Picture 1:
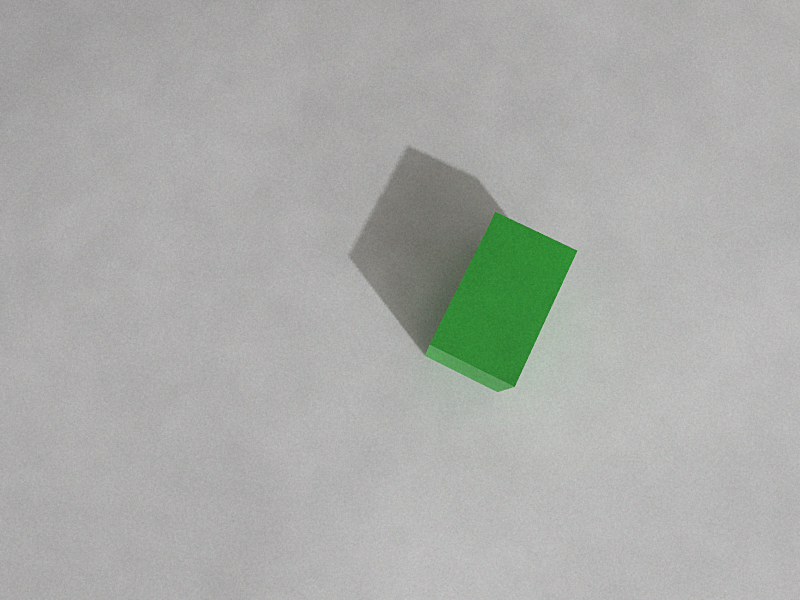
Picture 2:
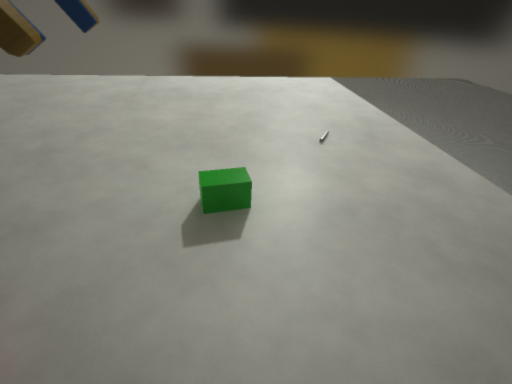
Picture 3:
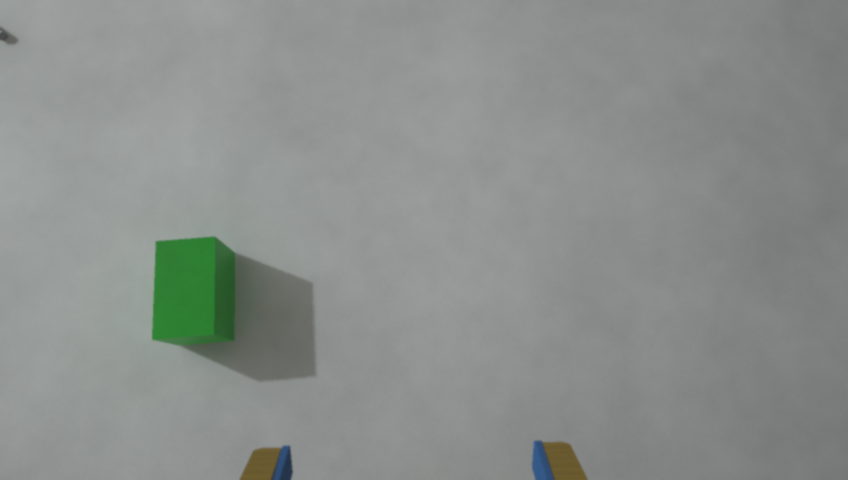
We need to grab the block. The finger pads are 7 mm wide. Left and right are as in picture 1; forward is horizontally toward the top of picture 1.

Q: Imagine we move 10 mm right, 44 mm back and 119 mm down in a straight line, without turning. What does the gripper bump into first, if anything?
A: Nothing
